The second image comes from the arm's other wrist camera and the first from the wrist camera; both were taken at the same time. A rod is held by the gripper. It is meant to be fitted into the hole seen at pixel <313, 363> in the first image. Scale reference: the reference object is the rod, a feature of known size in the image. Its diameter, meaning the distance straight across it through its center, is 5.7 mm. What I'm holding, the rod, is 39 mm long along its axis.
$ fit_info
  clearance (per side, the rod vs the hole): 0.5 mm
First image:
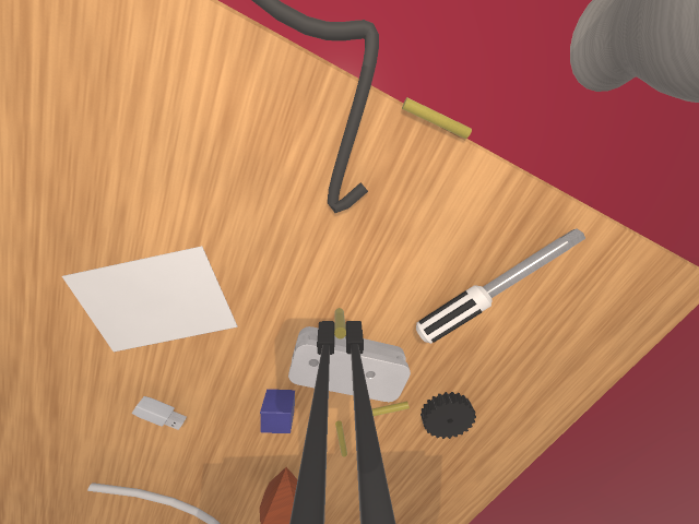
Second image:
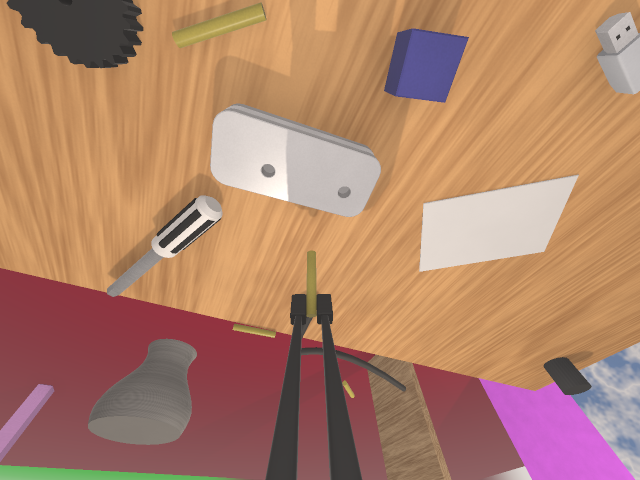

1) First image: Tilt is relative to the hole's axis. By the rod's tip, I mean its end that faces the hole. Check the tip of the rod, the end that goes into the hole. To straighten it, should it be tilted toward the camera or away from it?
Toward the camera
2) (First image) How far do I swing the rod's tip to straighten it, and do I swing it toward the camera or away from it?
19°, toward the camera
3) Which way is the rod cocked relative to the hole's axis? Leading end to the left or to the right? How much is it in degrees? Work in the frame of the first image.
Right, 1°
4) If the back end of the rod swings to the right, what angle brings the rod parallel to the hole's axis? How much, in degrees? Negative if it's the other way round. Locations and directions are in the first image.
1
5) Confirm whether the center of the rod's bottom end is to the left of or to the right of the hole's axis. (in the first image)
Right
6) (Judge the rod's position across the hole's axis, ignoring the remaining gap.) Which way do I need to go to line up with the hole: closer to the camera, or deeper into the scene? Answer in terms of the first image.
Deeper into the scene.
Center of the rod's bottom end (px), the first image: [339, 312]
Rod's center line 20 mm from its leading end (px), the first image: [339, 321]
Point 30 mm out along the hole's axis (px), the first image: [309, 400]
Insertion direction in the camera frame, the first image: [-0.04, -0.38, 0.93]
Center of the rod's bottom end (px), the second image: [311, 252]
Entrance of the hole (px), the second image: [344, 192]
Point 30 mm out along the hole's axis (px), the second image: [352, 223]
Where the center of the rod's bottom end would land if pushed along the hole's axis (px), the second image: [311, 251]
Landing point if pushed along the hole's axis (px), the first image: [339, 311]
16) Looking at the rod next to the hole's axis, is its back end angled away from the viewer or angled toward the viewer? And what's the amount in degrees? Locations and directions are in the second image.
Away, 18°
